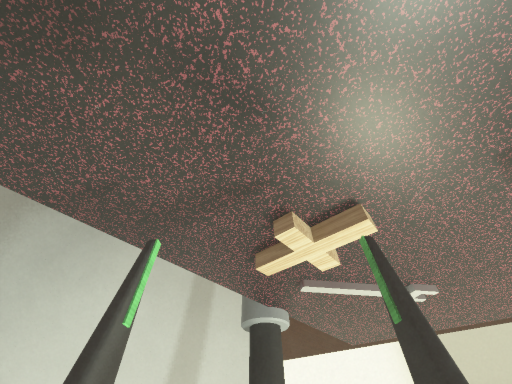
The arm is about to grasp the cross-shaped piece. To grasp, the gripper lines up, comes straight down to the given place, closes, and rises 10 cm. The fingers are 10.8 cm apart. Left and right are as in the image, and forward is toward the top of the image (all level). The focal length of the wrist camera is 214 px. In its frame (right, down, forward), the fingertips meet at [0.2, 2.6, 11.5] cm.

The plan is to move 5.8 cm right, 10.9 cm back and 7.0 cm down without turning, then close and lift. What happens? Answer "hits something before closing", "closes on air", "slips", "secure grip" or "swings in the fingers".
secure grip

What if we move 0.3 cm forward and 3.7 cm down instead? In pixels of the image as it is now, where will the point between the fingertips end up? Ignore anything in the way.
[258, 189]

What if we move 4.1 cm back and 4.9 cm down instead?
[257, 219]
